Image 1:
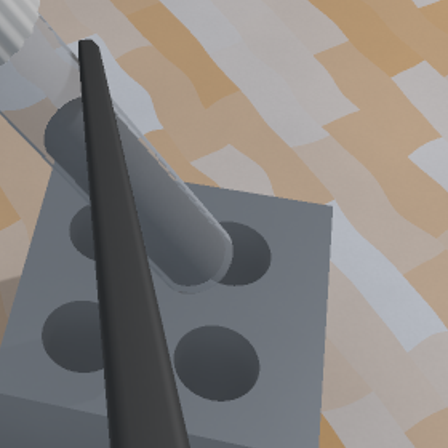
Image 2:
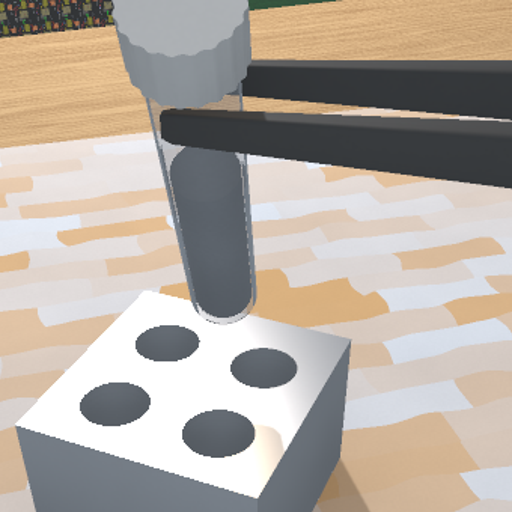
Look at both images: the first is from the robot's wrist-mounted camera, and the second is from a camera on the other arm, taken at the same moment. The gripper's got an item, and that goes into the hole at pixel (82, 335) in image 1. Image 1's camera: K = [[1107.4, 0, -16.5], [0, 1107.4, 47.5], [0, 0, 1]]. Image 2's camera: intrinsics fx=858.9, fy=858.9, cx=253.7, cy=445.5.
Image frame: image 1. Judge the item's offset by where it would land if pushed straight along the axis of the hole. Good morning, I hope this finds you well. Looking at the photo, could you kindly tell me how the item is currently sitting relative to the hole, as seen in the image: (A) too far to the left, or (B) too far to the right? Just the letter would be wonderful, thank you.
B
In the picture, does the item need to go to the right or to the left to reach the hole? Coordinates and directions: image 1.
It needs to go to the left.
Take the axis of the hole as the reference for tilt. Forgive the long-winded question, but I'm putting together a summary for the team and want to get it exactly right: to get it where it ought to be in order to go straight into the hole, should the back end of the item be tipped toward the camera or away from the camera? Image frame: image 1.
Away
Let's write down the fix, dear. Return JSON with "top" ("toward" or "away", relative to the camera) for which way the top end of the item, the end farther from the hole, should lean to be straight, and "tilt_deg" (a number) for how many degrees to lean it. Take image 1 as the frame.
{"top": "away", "tilt_deg": 6}
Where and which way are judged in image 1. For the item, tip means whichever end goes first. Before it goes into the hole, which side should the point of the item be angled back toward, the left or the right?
It should be angled back toward the left.
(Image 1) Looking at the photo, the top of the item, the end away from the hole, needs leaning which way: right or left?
right
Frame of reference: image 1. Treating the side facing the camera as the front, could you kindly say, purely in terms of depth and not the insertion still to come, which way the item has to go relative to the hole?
Toward the front
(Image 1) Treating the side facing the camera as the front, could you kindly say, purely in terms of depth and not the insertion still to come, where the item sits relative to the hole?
Behind it
